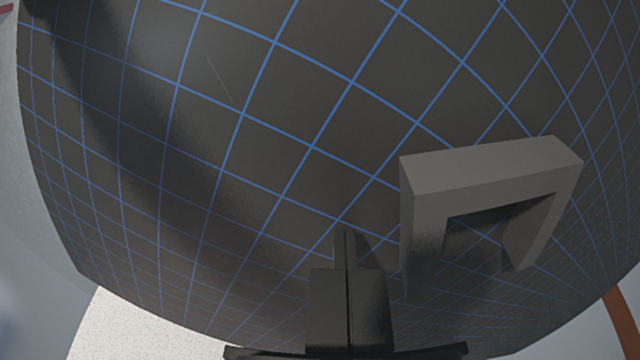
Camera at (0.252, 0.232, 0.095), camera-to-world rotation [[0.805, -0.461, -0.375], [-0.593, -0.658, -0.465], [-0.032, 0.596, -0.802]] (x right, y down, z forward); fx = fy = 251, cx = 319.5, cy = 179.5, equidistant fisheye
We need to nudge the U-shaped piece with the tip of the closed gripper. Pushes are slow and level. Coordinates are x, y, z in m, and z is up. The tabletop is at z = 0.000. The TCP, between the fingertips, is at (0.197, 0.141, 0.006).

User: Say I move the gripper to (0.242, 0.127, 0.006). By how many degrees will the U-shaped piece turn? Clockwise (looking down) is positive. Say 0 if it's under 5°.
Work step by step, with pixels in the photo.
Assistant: The push goes from (343, 238) to (428, 218).
In the photo, it goes mostly right.
The center of mass is at (489, 211). Projected to the push's height, it's at (484, 202).
The push's line passes through the center of mass.
Pushing right, through the center of mass, slides it with almost no turn.
Answer: 0

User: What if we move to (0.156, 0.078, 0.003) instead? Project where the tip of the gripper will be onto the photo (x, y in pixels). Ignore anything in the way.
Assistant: (341, 295)
